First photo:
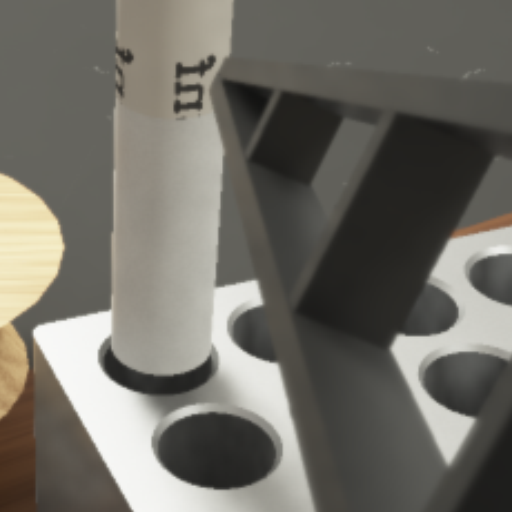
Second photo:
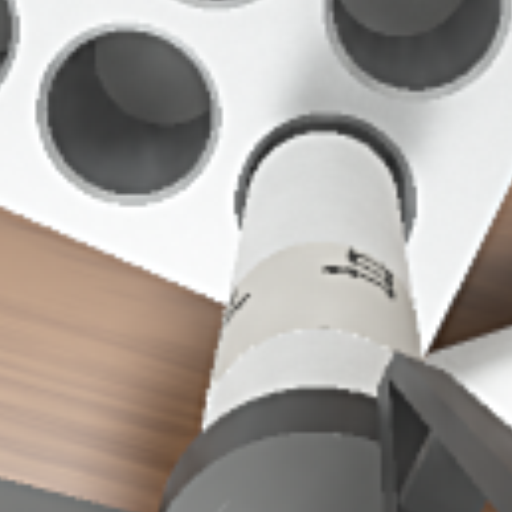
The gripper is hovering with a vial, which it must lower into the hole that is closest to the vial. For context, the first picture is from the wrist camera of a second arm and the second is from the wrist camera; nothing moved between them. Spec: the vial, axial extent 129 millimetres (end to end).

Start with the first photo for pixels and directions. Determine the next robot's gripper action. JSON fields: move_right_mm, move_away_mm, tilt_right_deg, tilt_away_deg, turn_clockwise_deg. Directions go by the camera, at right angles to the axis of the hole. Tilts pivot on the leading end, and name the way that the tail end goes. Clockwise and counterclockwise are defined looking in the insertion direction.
{"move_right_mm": -0.5, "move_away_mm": -0.2, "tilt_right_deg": 0, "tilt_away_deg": 0, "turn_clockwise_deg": 0}
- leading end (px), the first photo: (160, 347)
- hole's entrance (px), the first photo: (158, 357)
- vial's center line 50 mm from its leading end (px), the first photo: (168, 153)
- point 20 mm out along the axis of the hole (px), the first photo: (161, 284)
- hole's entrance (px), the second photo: (325, 203)
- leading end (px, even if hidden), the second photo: (322, 206)
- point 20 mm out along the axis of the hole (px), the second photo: (325, 237)
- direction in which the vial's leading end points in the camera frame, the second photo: [0.01, -0.33, 0.94]
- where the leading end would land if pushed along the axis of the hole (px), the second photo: (322, 202)
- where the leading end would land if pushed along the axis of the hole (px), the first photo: (160, 356)
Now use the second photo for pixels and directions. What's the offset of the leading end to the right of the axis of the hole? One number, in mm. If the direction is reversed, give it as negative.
-0.5
